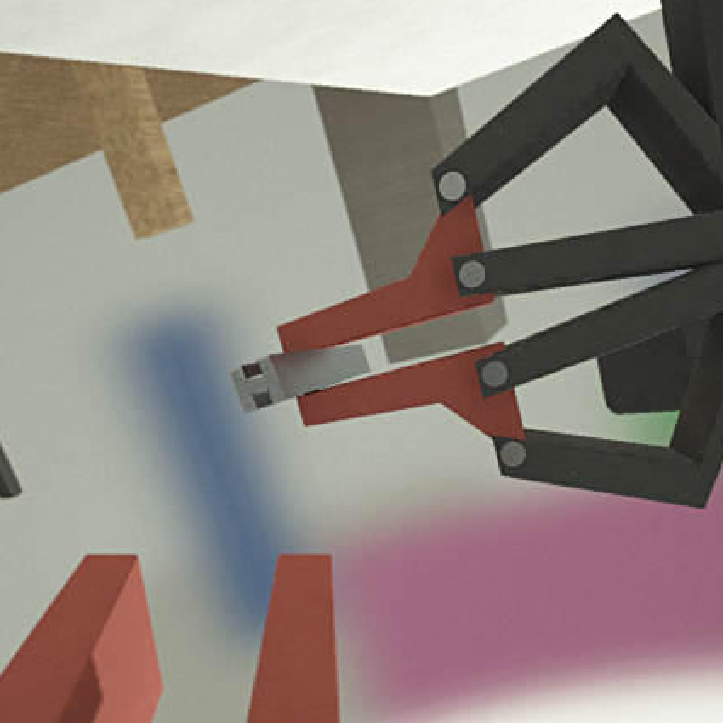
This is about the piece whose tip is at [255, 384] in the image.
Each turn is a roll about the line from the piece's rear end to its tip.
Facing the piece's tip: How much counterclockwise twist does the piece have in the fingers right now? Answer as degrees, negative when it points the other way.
5.0
